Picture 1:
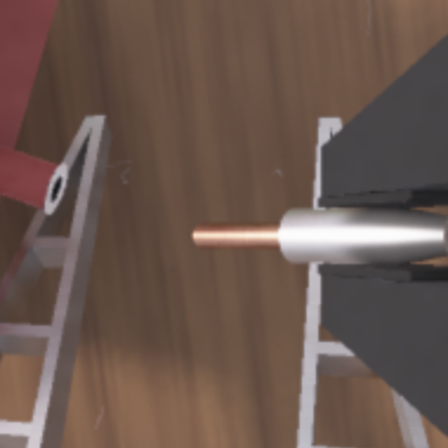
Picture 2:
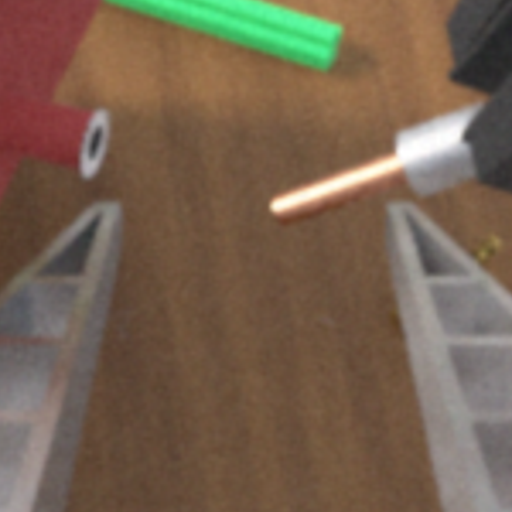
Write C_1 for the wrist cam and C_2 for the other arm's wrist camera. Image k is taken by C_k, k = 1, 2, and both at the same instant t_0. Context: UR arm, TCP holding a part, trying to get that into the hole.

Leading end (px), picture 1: (198, 235)
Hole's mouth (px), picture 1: (56, 189)
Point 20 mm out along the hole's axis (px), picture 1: (172, 229)
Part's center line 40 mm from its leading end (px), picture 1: (434, 235)
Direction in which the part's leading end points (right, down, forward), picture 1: [-0.76, 0.00, 0.65]
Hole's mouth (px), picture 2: (95, 143)
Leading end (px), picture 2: (276, 212)
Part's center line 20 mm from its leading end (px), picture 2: (426, 158)
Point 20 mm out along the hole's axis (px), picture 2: (249, 181)
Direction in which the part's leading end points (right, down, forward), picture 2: [-0.88, 0.32, 0.35]
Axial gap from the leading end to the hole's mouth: 23.6 mm
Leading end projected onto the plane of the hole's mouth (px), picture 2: (98, 167)
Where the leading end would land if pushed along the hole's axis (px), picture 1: (64, 189)
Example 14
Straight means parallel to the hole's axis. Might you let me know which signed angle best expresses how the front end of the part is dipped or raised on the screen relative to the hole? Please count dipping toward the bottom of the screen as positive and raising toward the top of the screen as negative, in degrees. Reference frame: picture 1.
+15°
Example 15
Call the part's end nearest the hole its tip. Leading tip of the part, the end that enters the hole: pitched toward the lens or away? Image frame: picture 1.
Away
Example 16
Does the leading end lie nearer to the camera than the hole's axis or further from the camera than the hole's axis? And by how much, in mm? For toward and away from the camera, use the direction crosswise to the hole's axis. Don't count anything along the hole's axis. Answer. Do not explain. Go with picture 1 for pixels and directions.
Further, 4.7 mm
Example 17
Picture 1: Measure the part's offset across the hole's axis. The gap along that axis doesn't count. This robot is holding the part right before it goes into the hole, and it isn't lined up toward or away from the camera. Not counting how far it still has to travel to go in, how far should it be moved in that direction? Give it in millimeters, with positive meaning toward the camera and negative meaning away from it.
+4.7 mm
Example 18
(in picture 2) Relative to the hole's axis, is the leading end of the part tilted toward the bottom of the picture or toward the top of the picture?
Down
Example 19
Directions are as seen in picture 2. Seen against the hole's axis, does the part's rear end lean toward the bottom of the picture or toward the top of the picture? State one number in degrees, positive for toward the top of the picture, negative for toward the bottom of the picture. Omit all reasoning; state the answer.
32
